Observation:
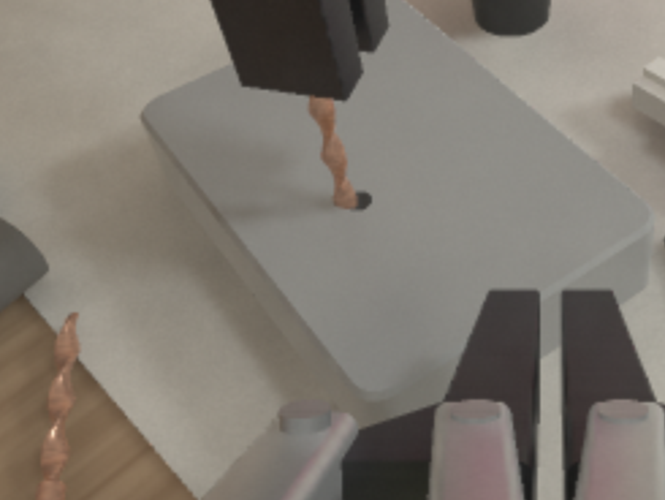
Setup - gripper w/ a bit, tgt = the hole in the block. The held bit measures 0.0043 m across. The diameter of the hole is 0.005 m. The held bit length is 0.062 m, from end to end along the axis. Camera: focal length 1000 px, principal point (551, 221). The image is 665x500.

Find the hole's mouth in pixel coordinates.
(358, 201)
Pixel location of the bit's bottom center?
(345, 204)
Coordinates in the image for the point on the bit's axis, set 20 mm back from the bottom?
(324, 122)
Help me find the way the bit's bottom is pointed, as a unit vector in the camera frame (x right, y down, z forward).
[0.02, 0.67, 0.74]
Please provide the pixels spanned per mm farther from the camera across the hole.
3.9
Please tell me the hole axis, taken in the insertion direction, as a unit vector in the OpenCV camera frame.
[0.02, 0.67, 0.74]
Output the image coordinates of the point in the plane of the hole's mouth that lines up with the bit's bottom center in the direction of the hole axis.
(346, 205)
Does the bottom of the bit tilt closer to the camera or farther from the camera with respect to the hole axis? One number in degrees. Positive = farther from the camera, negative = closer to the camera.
0
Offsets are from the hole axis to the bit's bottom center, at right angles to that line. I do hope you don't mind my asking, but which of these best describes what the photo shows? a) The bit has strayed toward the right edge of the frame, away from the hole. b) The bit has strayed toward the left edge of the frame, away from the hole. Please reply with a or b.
b
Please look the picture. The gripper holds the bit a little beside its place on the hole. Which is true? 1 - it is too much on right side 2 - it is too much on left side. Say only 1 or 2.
2
